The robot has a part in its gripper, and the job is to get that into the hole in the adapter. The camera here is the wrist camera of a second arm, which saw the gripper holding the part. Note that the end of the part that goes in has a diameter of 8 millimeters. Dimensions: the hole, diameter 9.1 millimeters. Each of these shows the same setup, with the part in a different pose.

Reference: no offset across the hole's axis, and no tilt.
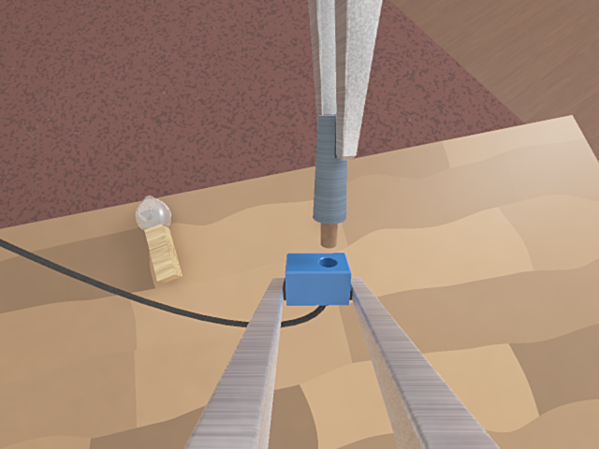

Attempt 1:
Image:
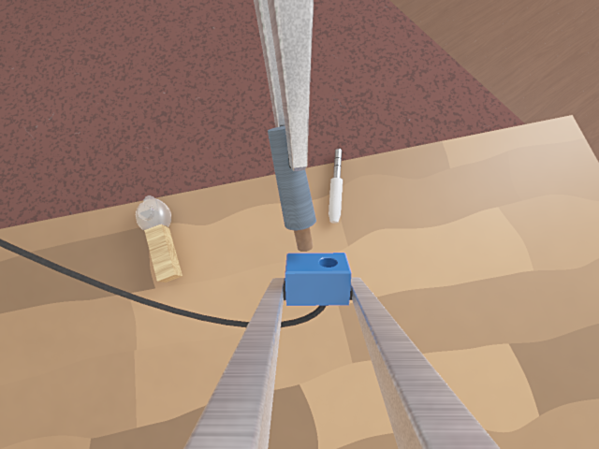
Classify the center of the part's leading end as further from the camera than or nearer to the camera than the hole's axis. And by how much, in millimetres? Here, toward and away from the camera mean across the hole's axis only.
further, 3 mm

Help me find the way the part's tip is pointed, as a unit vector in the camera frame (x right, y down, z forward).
[0.18, 0.88, 0.44]

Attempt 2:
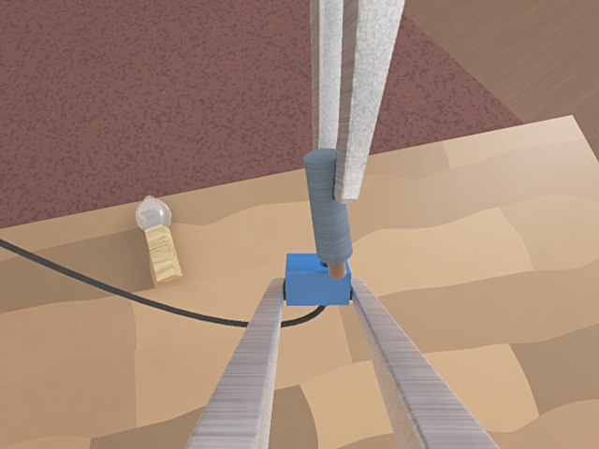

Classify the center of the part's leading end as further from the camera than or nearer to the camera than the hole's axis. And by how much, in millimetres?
nearer, 11 mm

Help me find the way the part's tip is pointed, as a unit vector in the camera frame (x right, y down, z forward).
[0.19, 0.77, 0.61]

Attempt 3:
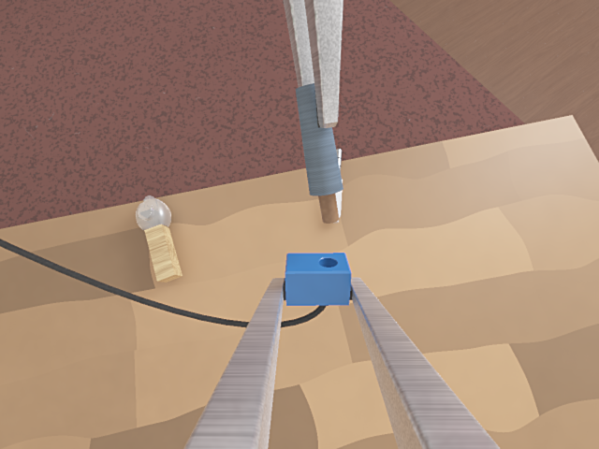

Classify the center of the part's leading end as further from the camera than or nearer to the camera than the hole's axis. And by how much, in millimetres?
further, 2 mm

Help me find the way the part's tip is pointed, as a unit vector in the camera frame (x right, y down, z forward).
[0.19, 0.93, 0.31]

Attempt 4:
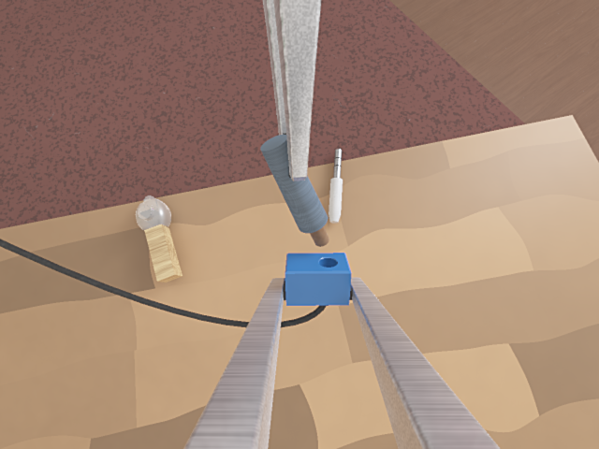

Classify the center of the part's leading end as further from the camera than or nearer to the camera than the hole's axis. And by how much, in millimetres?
further, 9 mm

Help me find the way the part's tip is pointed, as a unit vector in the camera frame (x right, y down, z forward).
[0.39, 0.70, 0.60]

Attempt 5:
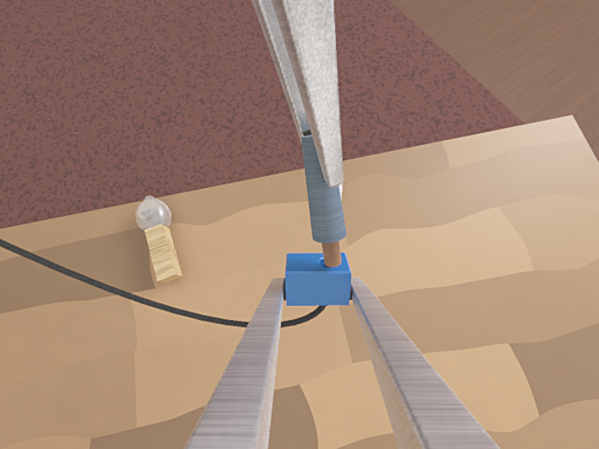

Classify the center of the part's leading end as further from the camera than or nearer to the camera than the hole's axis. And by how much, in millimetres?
nearer, 7 mm

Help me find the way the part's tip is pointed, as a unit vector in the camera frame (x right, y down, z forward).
[0.17, 0.92, 0.36]
